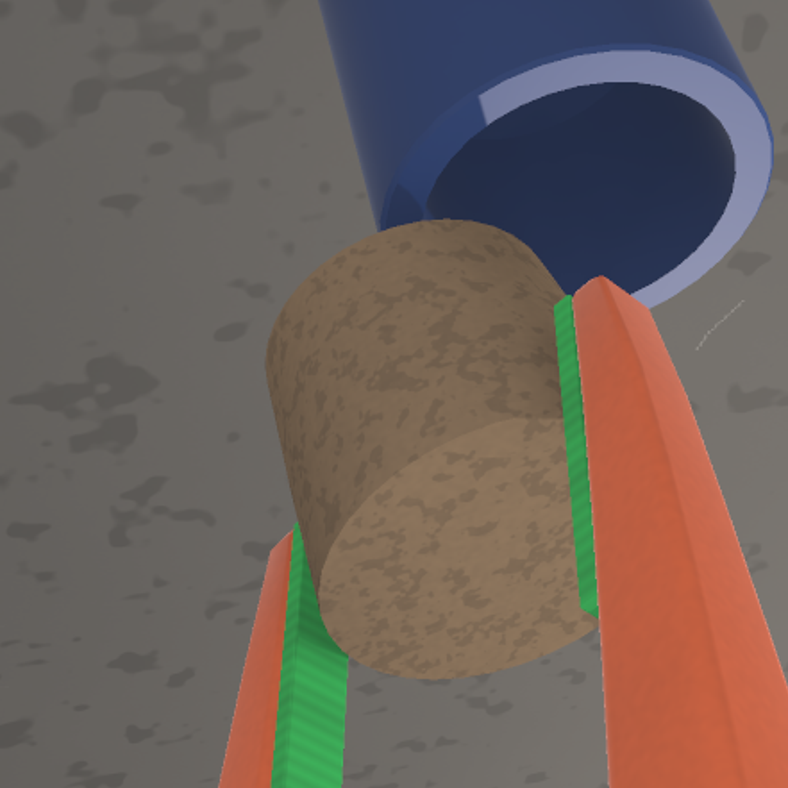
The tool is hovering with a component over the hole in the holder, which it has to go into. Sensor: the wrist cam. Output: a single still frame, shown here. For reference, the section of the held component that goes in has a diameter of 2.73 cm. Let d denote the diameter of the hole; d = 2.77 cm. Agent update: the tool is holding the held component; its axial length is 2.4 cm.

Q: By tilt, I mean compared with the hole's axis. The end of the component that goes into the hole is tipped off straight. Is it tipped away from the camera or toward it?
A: away

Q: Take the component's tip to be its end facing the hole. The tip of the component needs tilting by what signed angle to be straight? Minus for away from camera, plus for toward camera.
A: +4.5°

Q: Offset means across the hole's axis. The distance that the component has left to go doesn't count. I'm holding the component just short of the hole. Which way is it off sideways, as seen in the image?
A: Left.

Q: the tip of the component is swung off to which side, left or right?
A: left

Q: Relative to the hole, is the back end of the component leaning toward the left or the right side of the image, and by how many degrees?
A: Toward the right side, 7.4 degrees

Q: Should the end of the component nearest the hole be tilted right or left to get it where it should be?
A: right

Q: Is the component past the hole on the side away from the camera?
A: Yes
